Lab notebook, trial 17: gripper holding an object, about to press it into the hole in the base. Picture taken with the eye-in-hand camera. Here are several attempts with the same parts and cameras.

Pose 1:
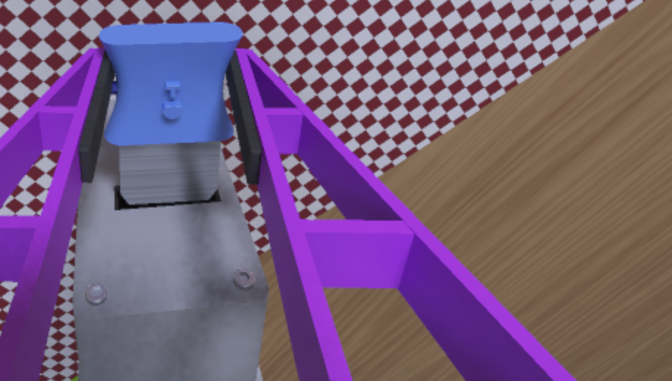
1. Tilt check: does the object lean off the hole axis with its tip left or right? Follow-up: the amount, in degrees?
0°

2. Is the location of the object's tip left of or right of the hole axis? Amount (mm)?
Right, 0.4 mm

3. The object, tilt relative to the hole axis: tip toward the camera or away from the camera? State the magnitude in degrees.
0°

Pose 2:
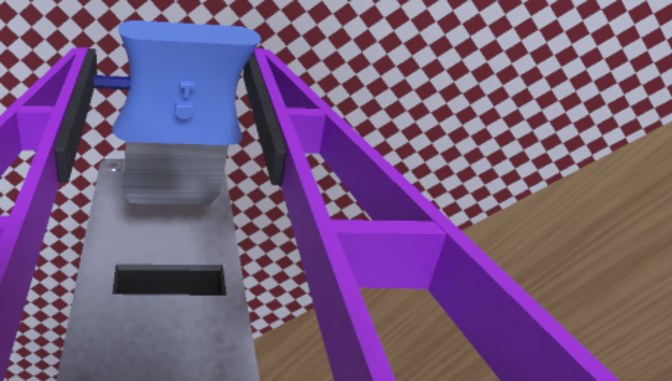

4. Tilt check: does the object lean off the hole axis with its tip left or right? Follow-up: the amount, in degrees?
Left, 5°

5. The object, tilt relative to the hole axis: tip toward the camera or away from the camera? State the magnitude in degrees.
Away, 1°

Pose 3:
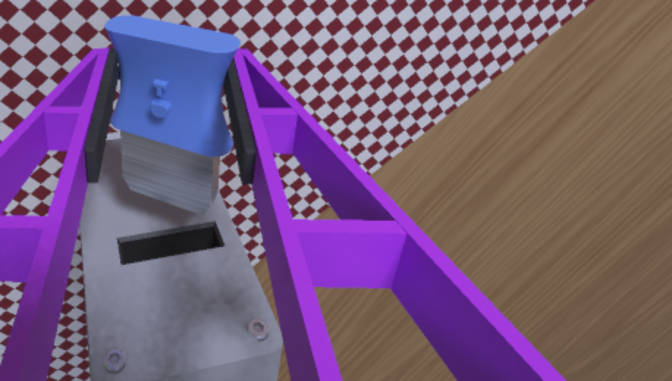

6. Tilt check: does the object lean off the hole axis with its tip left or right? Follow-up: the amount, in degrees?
0°

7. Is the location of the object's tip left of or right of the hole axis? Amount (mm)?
Left, 0.3 mm

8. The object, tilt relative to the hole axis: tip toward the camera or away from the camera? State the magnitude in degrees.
0°

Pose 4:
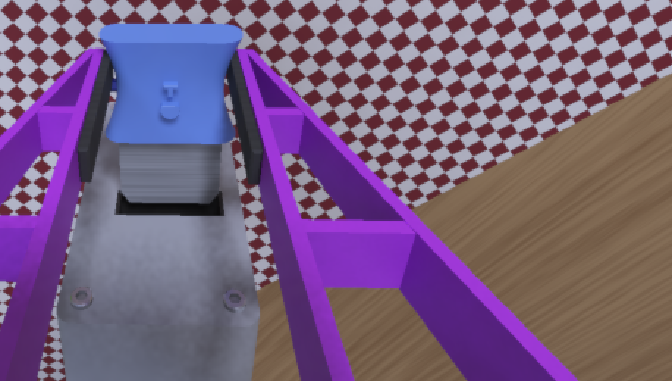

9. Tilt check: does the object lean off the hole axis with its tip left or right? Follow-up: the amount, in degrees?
0°

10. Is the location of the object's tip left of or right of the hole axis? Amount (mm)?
0.0 mm

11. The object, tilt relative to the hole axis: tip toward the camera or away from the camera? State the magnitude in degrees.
0°

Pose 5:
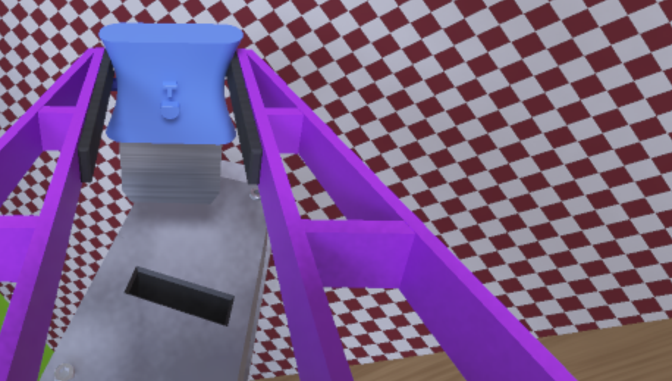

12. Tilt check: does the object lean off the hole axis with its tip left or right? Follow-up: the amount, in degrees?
0°

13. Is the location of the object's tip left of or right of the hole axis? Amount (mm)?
Left, 2.7 mm

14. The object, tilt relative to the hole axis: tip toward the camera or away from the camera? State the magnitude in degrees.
0°

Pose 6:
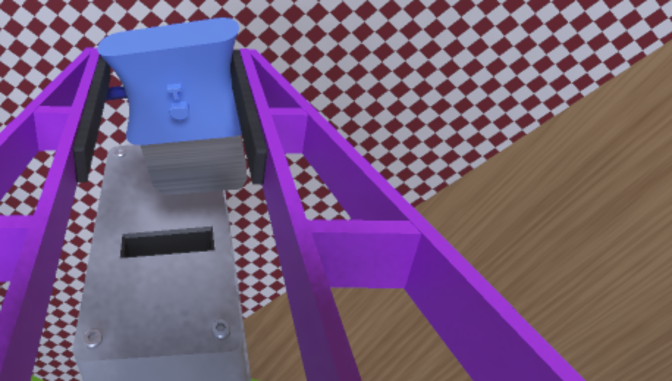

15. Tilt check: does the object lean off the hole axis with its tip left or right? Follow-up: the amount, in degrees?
Right, 4°

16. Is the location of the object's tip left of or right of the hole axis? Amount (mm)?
Right, 13.5 mm

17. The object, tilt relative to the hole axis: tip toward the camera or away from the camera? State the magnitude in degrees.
Away, 4°

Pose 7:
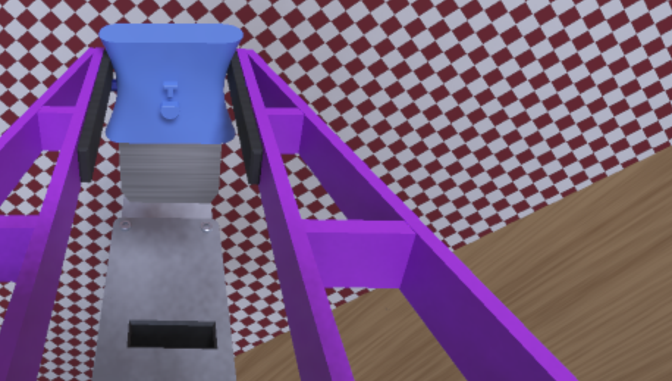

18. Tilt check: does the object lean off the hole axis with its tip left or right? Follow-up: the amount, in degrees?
0°

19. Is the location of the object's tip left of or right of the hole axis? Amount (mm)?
Left, 1.1 mm

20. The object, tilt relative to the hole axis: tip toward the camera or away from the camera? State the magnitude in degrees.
0°

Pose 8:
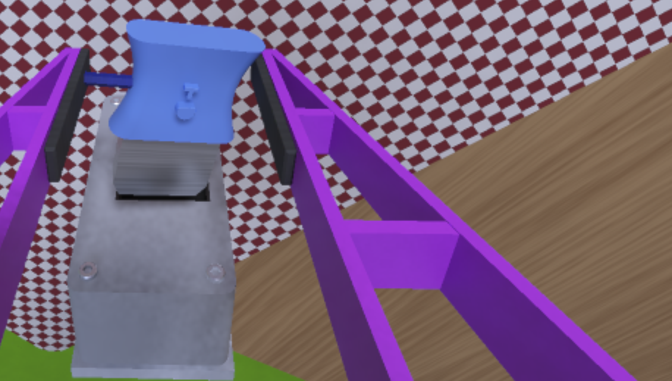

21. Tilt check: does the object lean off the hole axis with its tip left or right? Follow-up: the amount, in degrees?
Left, 11°

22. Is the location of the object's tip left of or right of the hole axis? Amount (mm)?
Left, 2.0 mm

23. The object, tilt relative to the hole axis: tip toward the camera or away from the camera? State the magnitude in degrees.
0°
